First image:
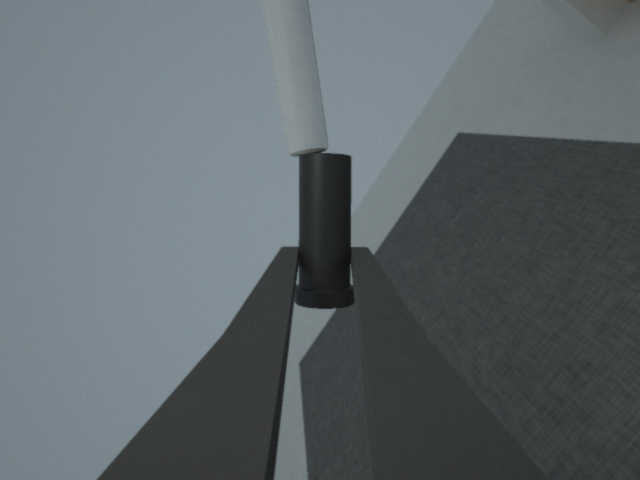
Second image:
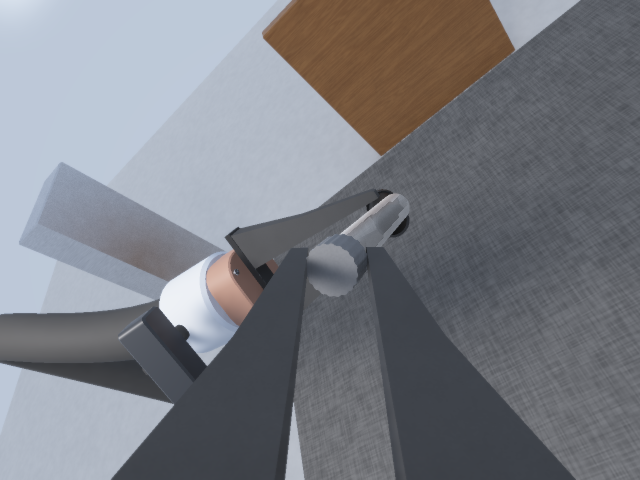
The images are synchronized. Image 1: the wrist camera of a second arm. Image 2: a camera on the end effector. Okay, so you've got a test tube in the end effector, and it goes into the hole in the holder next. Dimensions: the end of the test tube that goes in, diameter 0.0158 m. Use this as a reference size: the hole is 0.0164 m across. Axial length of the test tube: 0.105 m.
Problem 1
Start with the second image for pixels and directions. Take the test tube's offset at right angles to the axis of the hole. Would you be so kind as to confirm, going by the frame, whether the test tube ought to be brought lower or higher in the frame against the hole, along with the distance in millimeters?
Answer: Lower, 8.6 mm
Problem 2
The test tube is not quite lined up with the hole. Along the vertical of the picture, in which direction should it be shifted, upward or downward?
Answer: Downward
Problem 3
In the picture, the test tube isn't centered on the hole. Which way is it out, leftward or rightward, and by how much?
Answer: Rightward, 1.3 mm
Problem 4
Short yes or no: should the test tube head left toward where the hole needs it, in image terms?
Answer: Yes
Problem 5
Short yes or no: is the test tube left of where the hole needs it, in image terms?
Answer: No
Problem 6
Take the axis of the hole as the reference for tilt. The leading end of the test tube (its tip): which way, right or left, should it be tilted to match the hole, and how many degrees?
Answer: Left, 20°
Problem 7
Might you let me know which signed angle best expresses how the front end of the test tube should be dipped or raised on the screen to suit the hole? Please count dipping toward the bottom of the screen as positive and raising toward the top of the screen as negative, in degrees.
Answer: +3°
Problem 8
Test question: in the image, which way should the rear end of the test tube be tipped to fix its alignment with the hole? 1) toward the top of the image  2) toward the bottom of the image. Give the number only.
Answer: 1
